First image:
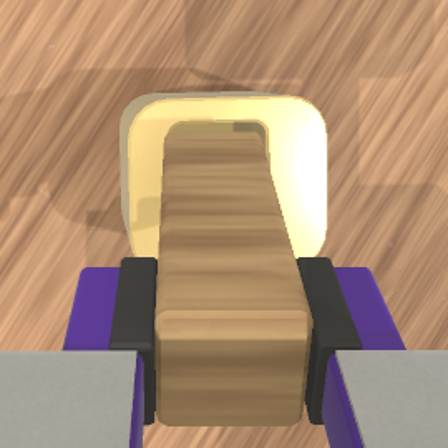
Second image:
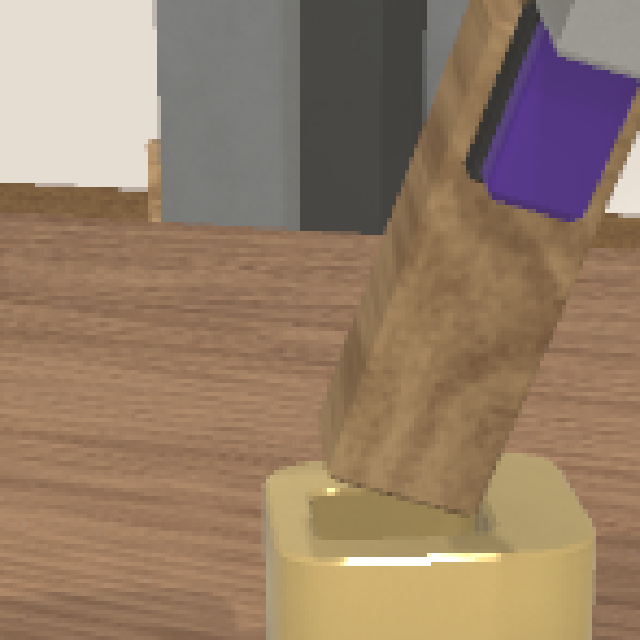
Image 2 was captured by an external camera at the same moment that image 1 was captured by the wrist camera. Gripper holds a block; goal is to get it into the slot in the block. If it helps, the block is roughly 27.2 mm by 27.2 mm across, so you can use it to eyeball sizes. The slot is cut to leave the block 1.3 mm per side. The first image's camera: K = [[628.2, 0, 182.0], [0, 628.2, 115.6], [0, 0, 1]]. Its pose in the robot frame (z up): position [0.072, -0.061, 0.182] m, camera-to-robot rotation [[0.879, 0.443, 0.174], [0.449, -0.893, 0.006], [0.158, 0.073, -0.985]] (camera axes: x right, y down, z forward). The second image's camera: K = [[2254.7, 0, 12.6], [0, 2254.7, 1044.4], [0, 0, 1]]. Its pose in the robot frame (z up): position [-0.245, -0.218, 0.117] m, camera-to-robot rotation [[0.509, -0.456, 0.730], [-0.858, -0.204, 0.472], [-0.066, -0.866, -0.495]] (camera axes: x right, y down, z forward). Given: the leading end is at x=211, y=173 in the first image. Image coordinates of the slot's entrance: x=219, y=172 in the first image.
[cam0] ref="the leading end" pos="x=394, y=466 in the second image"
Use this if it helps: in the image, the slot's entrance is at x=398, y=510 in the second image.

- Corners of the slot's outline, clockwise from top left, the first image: x=169, y=124, x=266, y=121, x=267, y=217, x=171, y=223
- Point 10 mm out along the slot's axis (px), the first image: x=226, y=177
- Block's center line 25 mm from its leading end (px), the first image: x=216, y=221
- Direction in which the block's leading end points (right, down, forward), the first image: [-0.01, -0.39, 0.92]
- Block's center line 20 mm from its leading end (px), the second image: x=437, y=358
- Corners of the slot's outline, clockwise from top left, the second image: x=307, y=490, x=472, y=481, x=495, y=531, x=319, y=540
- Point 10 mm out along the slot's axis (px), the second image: x=399, y=453
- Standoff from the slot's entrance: 8.9 mm
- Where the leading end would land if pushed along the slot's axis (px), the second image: x=393, y=517
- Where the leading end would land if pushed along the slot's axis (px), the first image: x=205, y=168
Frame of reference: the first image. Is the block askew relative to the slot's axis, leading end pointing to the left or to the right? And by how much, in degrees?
8 degrees right
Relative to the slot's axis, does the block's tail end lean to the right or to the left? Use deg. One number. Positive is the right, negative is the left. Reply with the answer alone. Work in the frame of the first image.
-8
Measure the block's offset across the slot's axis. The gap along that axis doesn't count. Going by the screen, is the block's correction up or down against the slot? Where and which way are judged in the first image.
The correction is down on the screen.
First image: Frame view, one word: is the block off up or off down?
up
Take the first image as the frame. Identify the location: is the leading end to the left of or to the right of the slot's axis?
Left
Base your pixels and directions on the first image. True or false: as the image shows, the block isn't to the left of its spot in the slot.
False
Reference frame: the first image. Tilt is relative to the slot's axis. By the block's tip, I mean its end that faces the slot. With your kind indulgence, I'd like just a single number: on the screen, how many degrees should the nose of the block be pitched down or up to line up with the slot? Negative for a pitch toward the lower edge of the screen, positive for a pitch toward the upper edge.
-19°
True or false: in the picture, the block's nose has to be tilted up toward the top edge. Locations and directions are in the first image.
False
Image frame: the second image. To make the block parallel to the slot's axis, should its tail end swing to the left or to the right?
Left
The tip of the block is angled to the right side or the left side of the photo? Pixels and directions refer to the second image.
It is angled to the left side.
